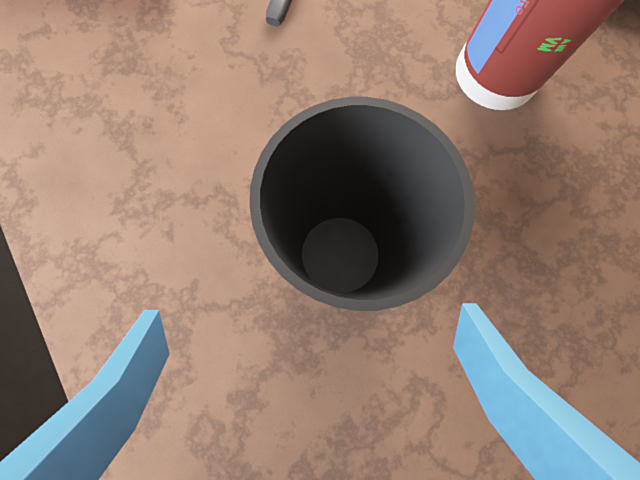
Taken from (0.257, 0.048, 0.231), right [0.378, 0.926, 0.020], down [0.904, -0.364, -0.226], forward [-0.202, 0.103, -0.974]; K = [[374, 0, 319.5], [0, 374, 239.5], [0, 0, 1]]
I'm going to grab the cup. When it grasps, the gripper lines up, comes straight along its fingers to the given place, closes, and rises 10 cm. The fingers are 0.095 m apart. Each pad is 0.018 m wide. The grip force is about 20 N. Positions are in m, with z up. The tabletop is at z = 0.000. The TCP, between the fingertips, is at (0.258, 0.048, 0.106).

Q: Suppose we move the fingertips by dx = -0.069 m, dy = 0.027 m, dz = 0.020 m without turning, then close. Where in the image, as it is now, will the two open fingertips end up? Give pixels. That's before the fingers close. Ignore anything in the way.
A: (158, 92) and (457, 90)

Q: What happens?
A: The fingers miss it, and close on air.
